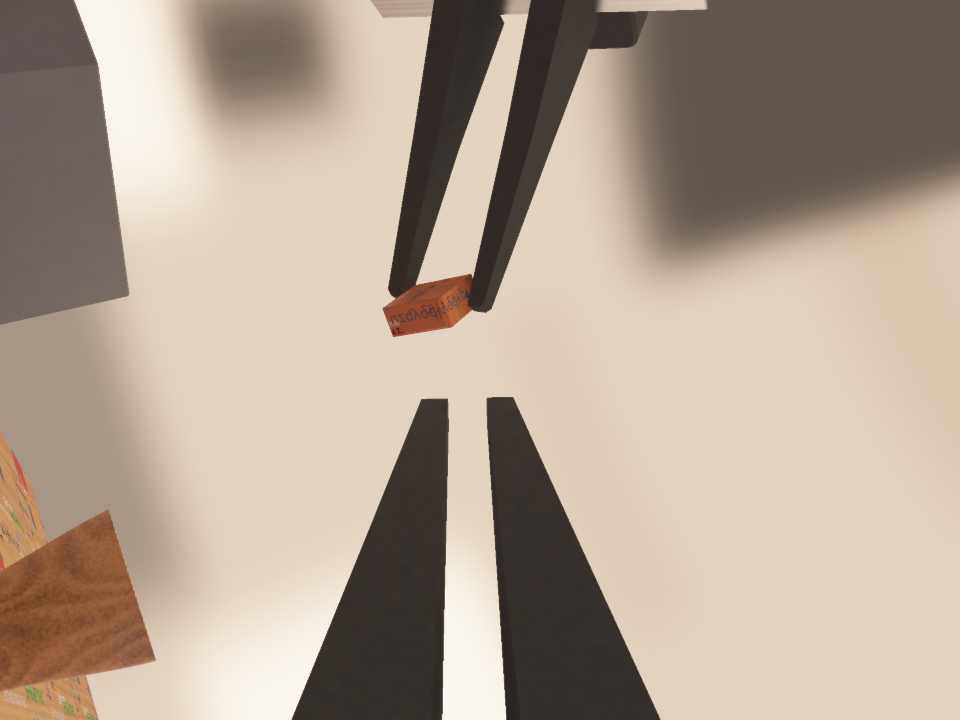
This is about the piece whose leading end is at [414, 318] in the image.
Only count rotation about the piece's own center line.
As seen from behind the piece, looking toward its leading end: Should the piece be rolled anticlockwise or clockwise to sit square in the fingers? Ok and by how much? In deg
Anticlockwise, 17°

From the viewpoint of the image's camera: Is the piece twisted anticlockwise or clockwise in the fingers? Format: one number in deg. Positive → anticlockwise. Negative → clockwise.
17

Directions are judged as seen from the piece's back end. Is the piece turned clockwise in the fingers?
Yes

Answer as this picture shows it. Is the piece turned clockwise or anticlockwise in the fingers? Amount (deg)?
Anticlockwise, 17°
